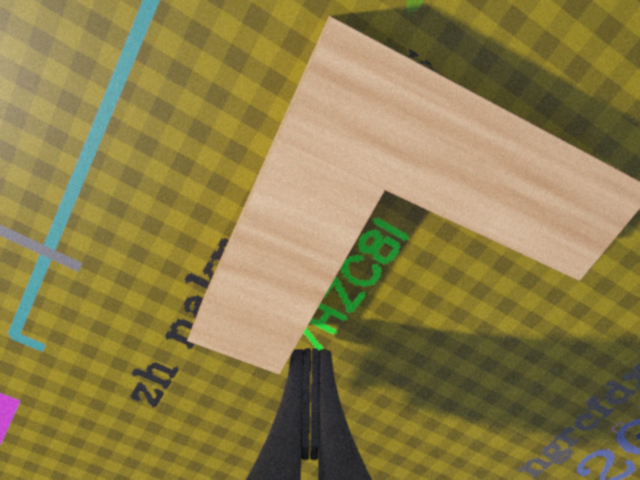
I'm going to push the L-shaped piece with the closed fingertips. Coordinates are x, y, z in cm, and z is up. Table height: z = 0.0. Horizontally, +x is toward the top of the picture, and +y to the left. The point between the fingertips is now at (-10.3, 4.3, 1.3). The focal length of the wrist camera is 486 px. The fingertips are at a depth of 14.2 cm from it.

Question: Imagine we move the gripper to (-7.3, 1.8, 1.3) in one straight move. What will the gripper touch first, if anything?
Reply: Nothing

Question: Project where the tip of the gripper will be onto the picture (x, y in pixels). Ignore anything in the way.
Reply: (403, 264)

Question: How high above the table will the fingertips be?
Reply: 1.3 cm

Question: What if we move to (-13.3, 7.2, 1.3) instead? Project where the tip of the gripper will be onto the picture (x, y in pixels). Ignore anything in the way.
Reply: (221, 431)
